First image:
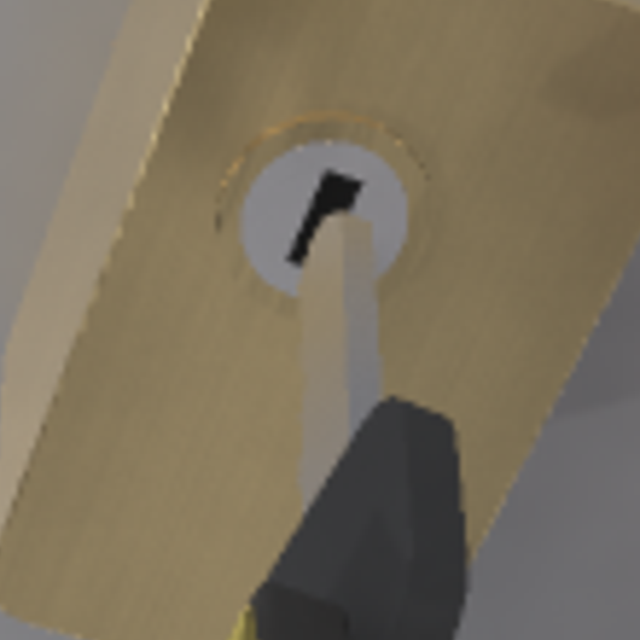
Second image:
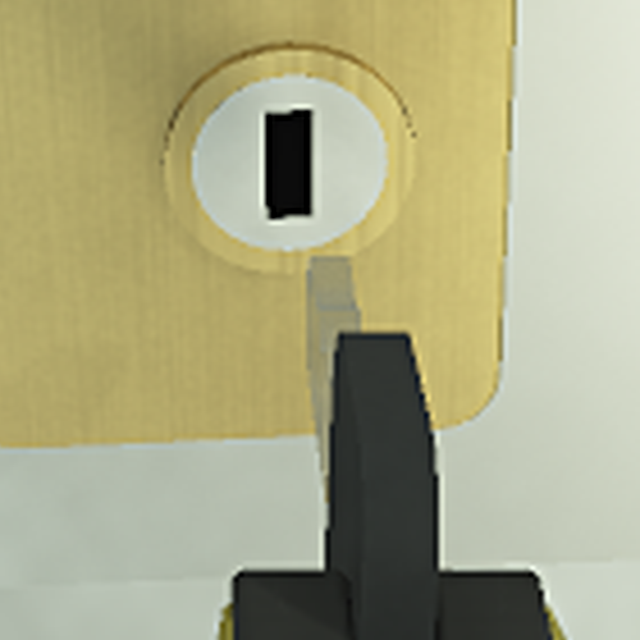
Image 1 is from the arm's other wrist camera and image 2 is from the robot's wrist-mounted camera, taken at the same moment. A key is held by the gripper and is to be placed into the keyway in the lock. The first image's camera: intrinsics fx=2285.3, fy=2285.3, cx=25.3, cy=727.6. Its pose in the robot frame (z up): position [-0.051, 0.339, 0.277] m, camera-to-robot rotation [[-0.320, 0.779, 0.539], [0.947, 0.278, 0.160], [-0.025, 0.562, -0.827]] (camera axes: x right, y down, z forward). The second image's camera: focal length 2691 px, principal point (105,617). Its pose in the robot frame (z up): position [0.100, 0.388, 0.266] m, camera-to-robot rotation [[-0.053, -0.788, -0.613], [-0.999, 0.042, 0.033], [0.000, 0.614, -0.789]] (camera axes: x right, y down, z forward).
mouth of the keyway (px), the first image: (324,222)
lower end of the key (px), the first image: (332,235)
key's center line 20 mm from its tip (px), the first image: (337,390)
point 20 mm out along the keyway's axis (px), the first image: (346,324)
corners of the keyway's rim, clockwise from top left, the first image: (325,168), (363,181), (323,274), (285,261)
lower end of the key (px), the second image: (325,291)
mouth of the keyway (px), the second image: (289,164)
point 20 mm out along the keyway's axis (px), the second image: (306,315)
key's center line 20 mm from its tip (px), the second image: (344,408)
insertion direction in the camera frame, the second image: [0.00, -0.61, 0.79]
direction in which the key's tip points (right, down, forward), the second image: [0.01, -0.46, 0.89]
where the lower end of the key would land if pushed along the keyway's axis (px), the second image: (314,204)
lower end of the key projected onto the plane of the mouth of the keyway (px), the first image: (320,179)

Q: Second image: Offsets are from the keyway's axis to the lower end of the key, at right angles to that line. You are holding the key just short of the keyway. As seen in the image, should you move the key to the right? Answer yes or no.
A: No

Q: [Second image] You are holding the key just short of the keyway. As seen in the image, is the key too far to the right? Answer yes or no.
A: Yes

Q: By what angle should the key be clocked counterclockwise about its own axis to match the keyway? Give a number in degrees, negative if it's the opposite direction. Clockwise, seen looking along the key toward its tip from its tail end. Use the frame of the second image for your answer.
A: +3

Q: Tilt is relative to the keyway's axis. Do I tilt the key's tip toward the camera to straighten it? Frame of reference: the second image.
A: Yes.

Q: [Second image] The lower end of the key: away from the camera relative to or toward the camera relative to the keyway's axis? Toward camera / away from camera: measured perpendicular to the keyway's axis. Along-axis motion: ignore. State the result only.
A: away

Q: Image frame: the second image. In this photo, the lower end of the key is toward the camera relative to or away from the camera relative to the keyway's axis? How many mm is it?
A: 3 mm away

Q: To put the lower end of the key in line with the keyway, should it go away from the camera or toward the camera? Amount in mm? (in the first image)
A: 4 mm away

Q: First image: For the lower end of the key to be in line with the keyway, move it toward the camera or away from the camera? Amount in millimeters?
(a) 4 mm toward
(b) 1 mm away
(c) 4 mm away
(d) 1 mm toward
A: c
